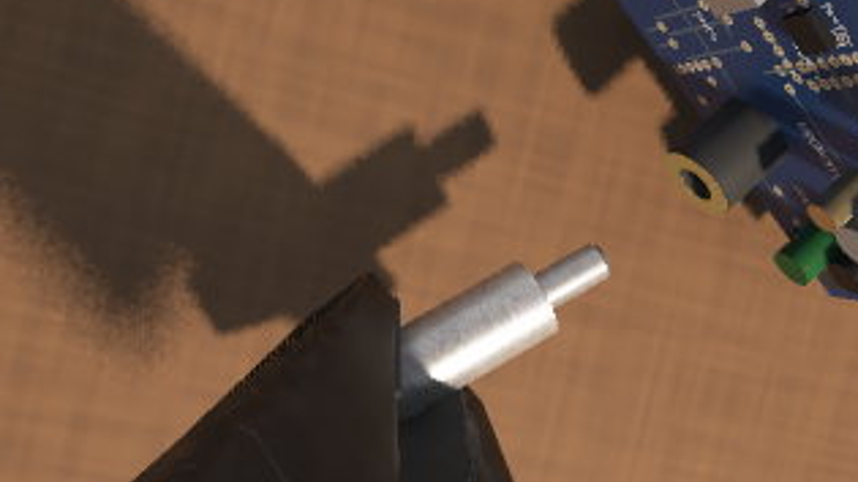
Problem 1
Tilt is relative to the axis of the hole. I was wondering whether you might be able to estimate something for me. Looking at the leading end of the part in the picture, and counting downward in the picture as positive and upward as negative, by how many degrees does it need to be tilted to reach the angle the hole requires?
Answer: -12°
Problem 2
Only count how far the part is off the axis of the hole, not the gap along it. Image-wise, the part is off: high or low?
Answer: High
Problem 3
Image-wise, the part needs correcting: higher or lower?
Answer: Lower
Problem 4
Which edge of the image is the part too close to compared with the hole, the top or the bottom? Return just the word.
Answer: top
